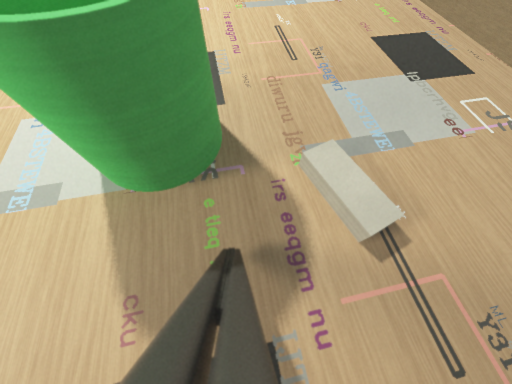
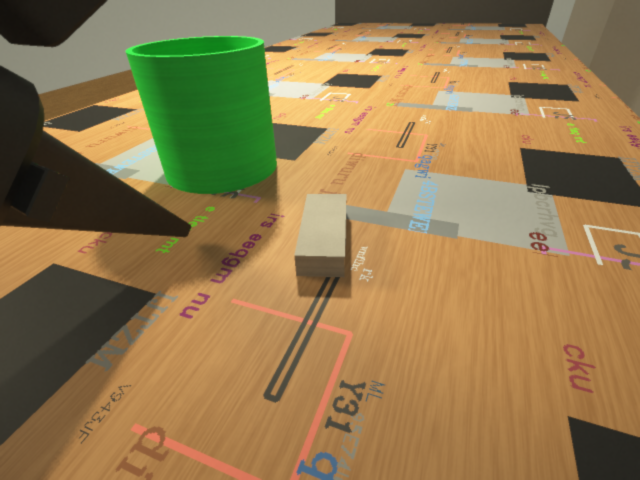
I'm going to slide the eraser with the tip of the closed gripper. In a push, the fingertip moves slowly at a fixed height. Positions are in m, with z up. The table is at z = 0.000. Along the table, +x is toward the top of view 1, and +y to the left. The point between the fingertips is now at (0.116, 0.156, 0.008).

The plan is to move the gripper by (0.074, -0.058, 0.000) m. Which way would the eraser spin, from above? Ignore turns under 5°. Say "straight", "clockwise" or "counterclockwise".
clockwise
